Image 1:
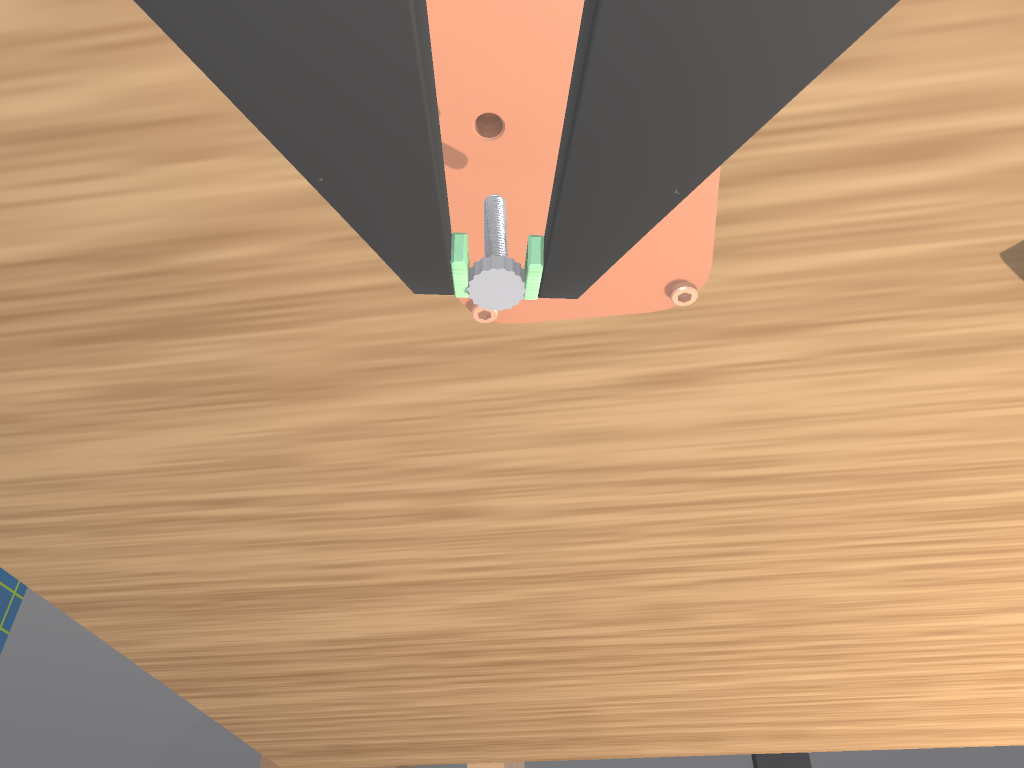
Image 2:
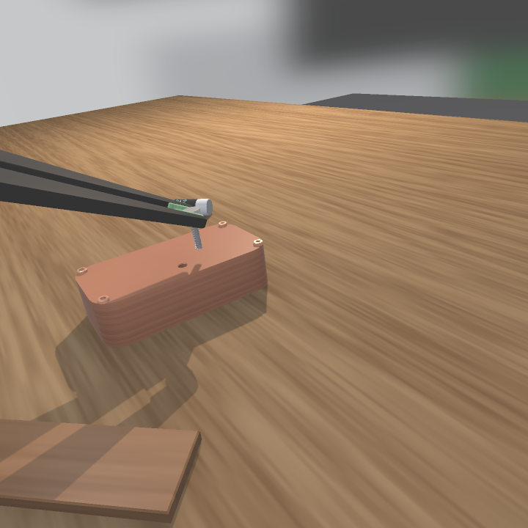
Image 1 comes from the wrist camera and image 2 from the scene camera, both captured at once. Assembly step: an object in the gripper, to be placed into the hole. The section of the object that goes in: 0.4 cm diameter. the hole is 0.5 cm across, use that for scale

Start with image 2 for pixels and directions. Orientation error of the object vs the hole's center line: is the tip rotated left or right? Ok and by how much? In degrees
right, 1 deg
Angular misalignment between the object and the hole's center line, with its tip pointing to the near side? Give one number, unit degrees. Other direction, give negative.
1
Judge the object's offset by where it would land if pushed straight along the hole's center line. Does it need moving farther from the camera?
No.
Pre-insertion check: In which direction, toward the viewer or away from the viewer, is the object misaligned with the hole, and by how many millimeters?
Away from the viewer, 3.6 mm
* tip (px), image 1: (494, 202)
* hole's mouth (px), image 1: (488, 126)
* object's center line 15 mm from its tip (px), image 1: (496, 258)
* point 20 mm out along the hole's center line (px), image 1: (486, 199)
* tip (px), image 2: (199, 248)
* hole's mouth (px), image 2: (182, 265)
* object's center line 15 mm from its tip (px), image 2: (193, 222)
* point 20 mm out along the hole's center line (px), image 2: (175, 231)
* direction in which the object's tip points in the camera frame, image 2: [0.13, 0.89, 0.43]
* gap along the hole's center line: 0.66 cm
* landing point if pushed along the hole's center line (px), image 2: (201, 258)
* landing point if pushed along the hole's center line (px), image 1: (495, 179)
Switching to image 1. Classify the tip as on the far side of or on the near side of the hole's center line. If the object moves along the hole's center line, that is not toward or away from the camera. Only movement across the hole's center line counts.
far side
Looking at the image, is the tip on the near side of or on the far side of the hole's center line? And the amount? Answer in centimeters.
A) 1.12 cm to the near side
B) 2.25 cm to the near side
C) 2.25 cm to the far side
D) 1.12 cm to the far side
D
